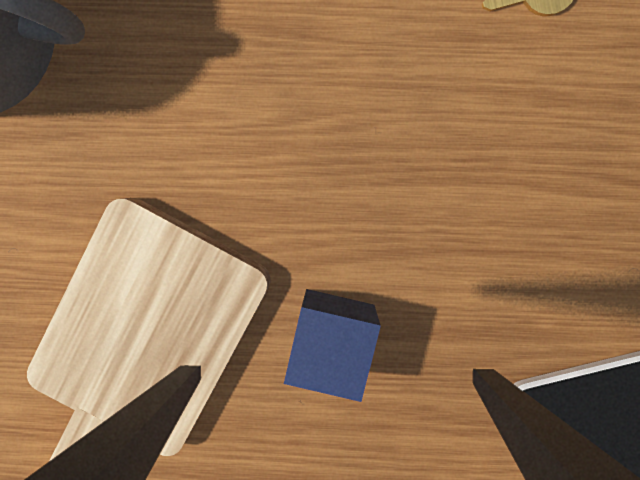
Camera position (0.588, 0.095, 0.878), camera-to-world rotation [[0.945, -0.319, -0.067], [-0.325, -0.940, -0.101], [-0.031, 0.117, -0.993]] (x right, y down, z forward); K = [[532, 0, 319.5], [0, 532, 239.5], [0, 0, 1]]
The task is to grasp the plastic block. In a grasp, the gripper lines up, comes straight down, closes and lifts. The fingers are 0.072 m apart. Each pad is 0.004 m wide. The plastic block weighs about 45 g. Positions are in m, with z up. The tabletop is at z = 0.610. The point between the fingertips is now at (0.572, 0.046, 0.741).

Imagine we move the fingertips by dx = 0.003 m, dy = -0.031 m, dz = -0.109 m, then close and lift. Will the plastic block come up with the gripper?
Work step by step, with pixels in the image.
Open fingertips: (287, 345) and (439, 347)
Their height above the table: 0.022 m
Way in: clear.
The fingers overlap it by 0.017 m from their tips.
Width at the pads: 0.036 m
Once gripped, the pads press on it about 5° from head-on.
Weight: about 45 g
Center of mass: (332, 341), 0.001 m horizontally from the middle of where it's gripped
The pads can hold that.
Answer: Yes.

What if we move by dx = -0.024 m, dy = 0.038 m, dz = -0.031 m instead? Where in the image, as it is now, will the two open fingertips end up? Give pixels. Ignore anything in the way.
(115, 249) and (340, 250)

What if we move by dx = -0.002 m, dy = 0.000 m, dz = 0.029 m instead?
(158, 424) and (498, 429)

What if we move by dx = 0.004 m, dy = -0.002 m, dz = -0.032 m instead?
(238, 338) and (459, 340)

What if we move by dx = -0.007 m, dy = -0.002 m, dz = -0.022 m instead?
(201, 357) and (435, 360)
